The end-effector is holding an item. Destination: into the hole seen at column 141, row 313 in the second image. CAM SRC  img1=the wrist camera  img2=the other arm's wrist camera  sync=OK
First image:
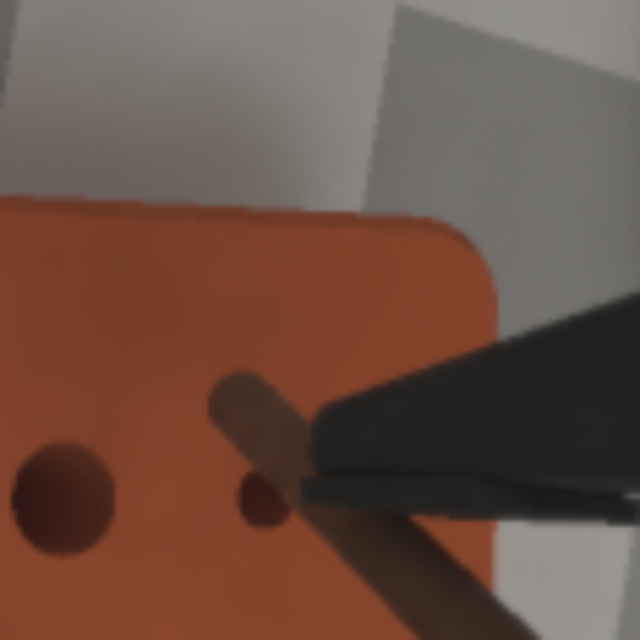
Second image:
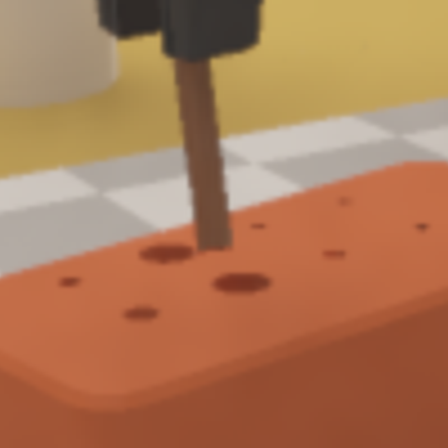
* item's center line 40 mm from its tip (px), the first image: [451, 612]
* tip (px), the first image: [239, 402]
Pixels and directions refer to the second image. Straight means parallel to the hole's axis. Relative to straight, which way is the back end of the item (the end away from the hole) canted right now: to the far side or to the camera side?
Far side
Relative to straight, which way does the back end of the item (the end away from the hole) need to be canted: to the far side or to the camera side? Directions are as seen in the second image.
Camera side
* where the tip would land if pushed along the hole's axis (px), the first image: [179, 405]
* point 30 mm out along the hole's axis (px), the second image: [130, 107]
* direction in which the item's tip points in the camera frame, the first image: [-0.24, -0.42, 0.88]
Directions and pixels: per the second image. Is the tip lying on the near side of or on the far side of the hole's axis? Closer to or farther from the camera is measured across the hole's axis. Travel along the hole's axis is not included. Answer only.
near side
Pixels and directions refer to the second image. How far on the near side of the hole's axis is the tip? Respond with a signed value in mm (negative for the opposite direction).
1.3
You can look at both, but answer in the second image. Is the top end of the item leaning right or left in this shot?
Left.
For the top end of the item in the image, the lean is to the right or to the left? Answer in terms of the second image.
left
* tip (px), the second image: [215, 249]
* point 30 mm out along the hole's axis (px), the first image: [481, 502]
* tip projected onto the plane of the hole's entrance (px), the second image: [217, 313]
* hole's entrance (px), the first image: [266, 497]
